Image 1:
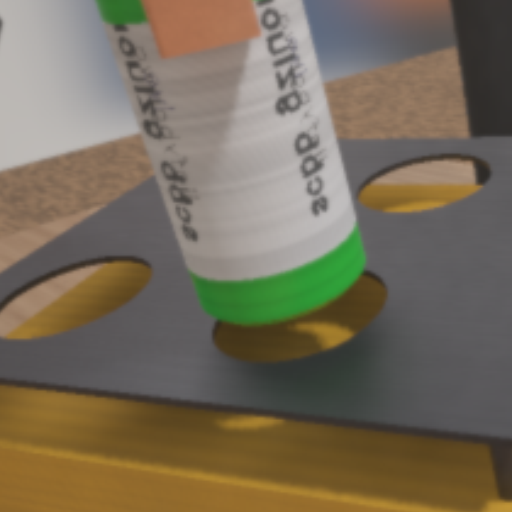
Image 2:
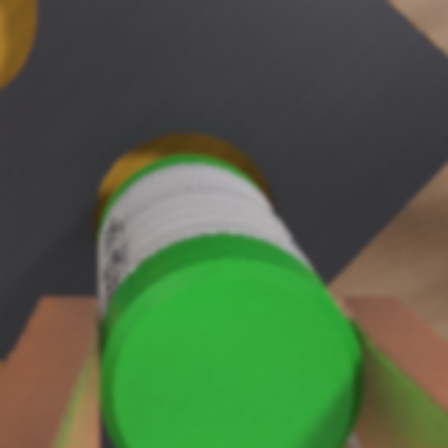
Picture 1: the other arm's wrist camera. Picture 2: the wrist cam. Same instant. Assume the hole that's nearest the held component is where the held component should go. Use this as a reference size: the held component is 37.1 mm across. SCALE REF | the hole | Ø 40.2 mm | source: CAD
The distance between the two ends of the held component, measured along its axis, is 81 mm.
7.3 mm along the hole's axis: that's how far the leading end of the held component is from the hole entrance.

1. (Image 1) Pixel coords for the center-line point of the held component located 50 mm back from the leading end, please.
[222, 70]
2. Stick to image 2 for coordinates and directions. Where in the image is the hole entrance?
[184, 222]
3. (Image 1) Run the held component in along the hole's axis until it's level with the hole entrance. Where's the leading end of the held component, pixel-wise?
[294, 311]
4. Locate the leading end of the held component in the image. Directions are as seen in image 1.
[285, 283]
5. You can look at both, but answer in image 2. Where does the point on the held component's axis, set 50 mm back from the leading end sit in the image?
[209, 316]
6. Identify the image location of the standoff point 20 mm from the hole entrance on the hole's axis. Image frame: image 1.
[278, 232]
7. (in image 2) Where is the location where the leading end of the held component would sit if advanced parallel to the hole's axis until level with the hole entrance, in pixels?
[183, 229]
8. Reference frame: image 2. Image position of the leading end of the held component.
[185, 238]
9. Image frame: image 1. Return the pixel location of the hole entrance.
[300, 309]
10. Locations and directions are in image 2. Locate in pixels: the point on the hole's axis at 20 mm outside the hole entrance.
[191, 247]
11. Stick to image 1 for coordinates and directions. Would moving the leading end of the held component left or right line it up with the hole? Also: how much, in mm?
right, 1.5 mm
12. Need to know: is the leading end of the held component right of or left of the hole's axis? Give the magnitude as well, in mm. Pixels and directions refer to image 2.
left, 0.7 mm
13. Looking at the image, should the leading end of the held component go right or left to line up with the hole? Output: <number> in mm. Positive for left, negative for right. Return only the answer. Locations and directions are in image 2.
-0.7
